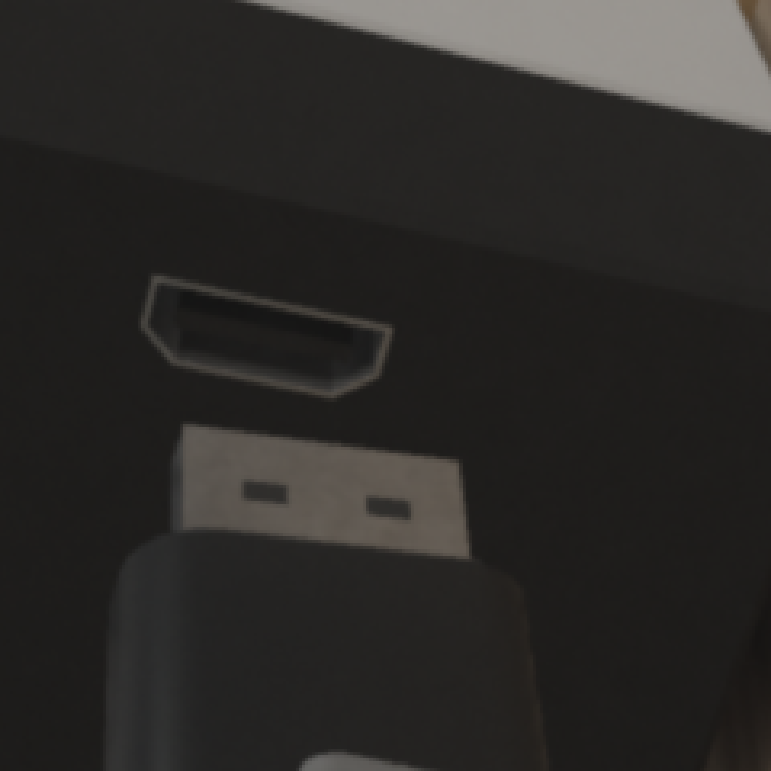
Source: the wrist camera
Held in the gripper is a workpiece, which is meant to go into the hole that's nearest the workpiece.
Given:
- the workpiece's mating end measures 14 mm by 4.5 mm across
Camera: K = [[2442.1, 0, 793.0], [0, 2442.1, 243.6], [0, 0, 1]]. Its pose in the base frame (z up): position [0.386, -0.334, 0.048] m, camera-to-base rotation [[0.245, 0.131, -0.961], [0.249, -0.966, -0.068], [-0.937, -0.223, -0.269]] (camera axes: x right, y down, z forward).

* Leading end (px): (312, 471)
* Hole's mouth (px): (264, 341)
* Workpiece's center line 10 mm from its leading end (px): (321, 618)
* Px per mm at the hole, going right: 16.0
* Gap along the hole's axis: 31.9 mm
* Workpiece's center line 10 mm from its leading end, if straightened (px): (309, 573)
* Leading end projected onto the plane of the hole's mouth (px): (319, 225)
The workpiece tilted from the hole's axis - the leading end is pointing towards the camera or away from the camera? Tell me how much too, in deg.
16° towards
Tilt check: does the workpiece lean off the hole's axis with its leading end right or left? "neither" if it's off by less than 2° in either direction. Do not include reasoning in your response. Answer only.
Left
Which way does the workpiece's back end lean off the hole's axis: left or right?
Right
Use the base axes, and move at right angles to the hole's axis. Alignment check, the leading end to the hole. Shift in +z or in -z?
+z
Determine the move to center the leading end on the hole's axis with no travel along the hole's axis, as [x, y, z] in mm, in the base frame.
[-2.4, -8.3, 1.5]
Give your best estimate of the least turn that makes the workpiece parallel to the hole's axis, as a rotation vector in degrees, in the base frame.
[-2, -6, 15]
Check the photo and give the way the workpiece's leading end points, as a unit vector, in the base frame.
[-0.85, 0.51, 0.11]
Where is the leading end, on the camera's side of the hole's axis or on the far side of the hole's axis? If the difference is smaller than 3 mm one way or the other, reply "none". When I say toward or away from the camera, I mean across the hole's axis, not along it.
Camera's side
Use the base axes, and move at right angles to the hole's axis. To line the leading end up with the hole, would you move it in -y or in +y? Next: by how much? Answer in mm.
8.3 mm -y
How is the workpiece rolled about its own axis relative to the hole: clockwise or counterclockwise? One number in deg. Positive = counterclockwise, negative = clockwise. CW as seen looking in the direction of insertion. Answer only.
0
